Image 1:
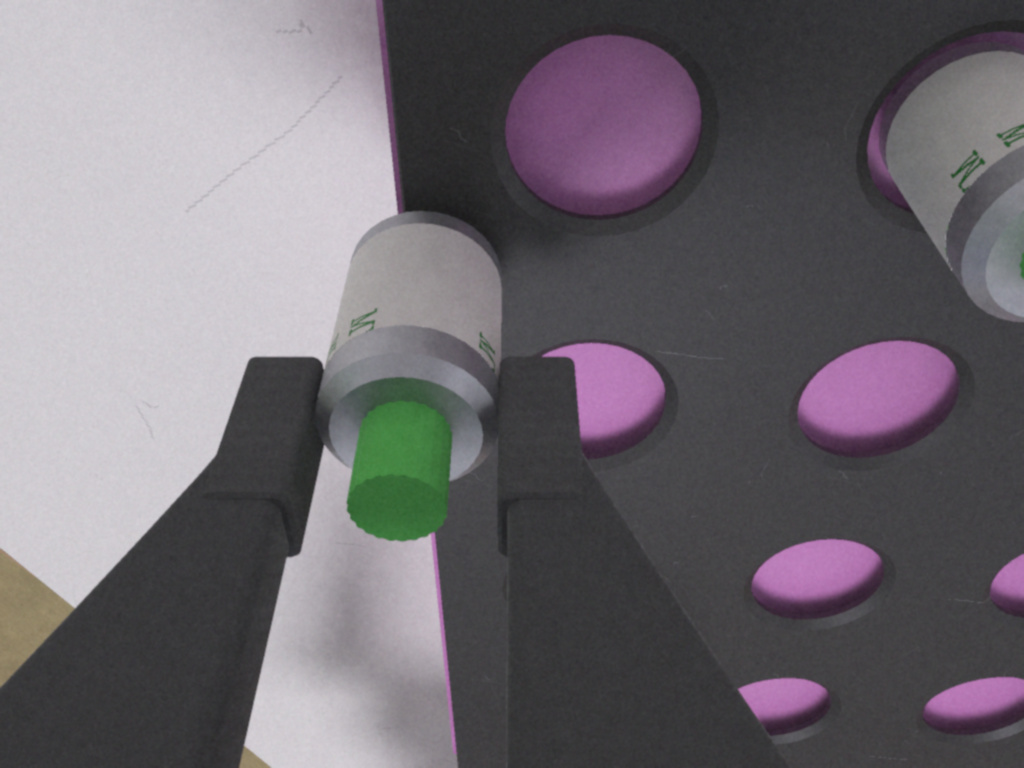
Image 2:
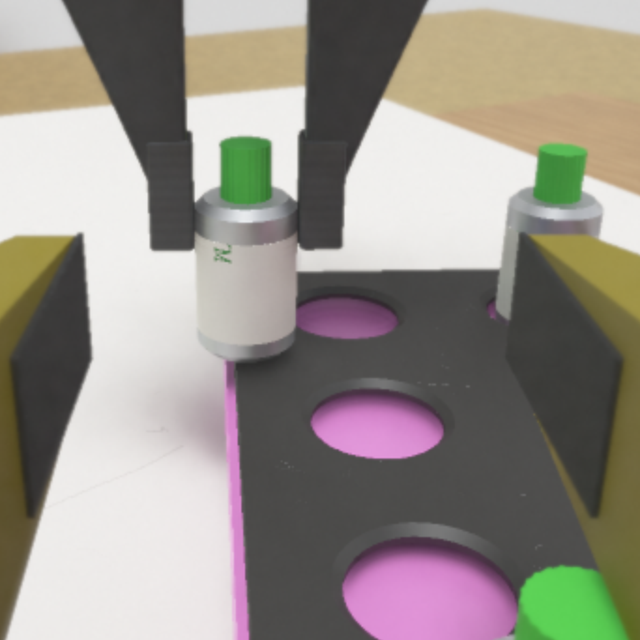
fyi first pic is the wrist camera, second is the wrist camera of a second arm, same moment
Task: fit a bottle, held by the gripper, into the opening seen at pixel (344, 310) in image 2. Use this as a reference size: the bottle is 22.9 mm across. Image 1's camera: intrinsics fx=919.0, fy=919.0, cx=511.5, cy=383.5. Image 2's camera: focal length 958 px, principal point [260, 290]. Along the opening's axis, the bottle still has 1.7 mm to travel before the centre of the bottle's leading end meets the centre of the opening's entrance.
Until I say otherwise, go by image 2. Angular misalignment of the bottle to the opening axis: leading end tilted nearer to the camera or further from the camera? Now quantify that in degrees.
0°
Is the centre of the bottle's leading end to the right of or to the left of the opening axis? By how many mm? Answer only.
Left, 24 mm
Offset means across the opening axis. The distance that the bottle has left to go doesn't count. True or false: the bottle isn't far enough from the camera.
True
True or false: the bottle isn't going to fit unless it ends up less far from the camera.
False
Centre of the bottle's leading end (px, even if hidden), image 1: [426, 270]
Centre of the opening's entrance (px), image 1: [604, 138]
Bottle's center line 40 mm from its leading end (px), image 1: [403, 457]
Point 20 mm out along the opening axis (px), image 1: [616, 212]
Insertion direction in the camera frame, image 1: [0.00, -0.65, 0.76]
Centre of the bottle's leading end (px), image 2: [246, 343]
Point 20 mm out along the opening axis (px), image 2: [348, 237]
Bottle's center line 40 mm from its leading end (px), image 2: [246, 179]
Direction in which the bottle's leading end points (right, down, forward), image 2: [0.00, 0.91, 0.41]
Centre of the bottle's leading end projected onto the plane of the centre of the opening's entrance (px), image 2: [246, 349]
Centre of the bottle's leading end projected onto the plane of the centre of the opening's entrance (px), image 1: [427, 264]
